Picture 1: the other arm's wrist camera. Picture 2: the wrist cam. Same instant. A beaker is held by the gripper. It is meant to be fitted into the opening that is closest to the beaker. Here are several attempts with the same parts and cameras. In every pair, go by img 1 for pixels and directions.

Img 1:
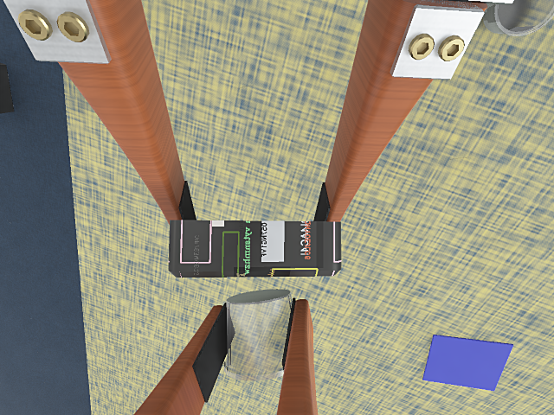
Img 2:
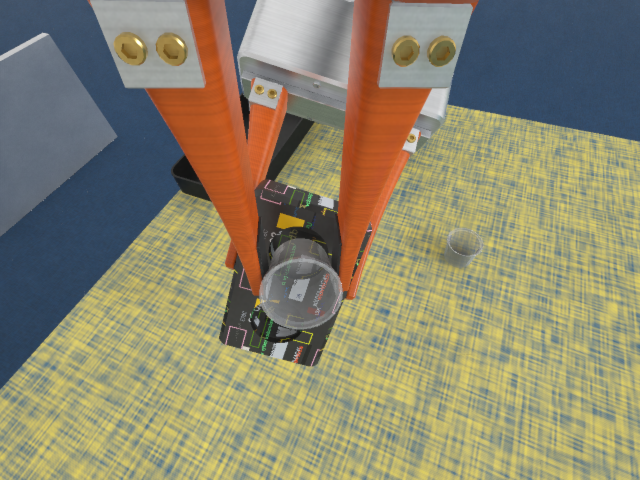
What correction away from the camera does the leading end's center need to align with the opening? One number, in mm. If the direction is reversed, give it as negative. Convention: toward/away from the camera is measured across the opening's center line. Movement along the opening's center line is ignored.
1
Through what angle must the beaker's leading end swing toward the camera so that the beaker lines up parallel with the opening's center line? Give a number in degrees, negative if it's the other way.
4
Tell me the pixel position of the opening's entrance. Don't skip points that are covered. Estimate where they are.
[254, 266]
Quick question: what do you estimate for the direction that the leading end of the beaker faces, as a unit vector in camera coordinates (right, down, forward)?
[-0.11, -0.99, 0.11]

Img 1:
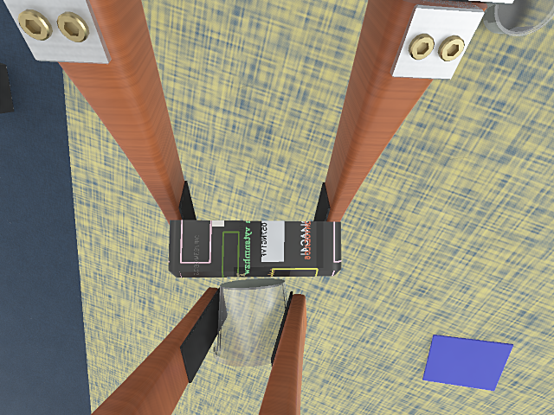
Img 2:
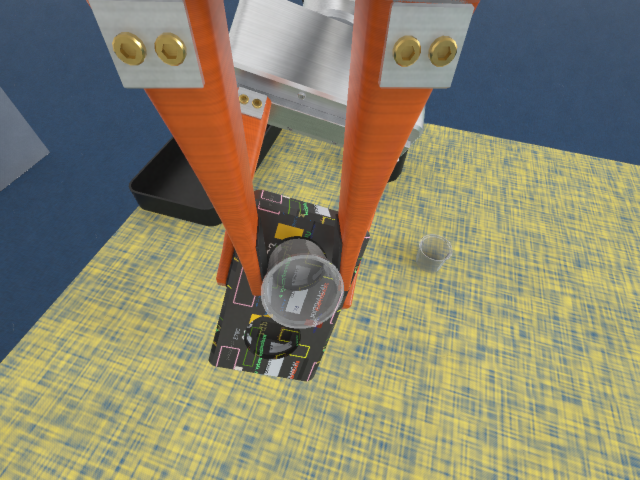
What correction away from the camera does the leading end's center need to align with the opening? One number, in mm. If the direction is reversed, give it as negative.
3
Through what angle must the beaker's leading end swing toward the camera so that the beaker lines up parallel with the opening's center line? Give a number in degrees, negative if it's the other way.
4
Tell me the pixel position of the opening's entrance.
[254, 266]
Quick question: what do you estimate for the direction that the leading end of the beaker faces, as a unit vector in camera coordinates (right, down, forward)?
[-0.05, -0.99, 0.12]

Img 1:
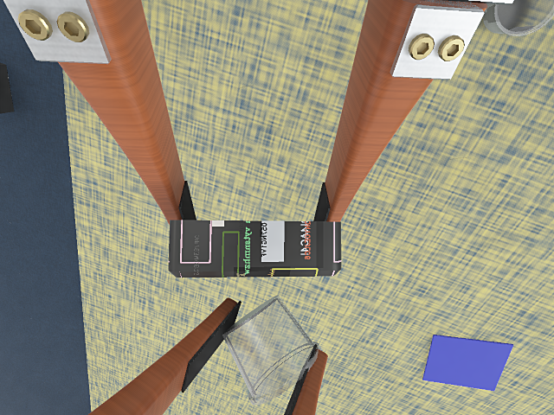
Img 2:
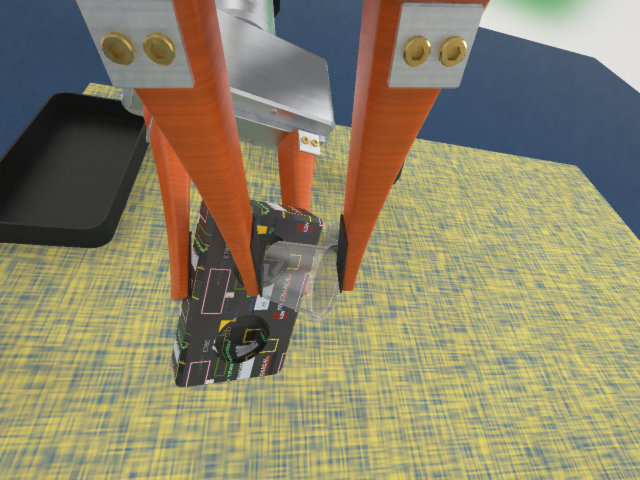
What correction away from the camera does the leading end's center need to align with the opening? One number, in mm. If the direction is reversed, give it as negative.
4
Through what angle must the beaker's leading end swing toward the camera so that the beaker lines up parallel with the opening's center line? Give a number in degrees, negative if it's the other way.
12
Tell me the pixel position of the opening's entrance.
[254, 266]
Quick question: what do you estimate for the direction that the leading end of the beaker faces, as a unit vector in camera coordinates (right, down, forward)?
[-0.55, -0.82, 0.17]

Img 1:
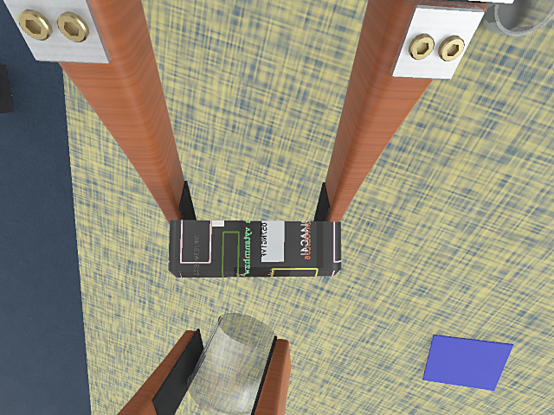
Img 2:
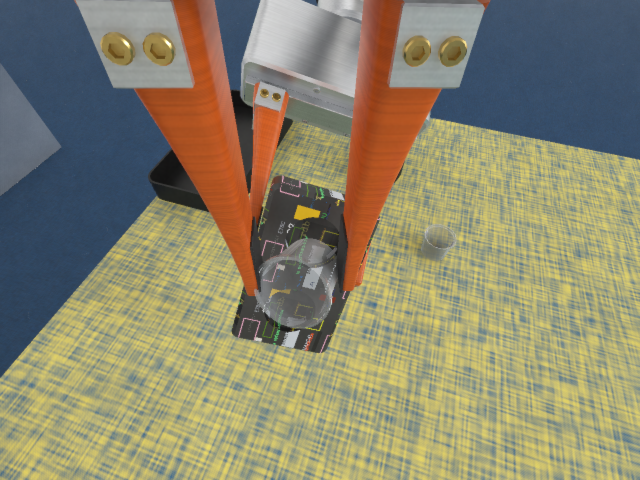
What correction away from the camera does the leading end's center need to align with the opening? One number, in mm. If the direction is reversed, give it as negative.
0
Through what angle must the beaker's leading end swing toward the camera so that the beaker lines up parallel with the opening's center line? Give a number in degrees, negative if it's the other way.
-6
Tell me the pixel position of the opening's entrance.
[254, 266]
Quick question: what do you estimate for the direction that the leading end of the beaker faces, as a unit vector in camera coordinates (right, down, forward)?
[0.36, -0.93, -0.01]
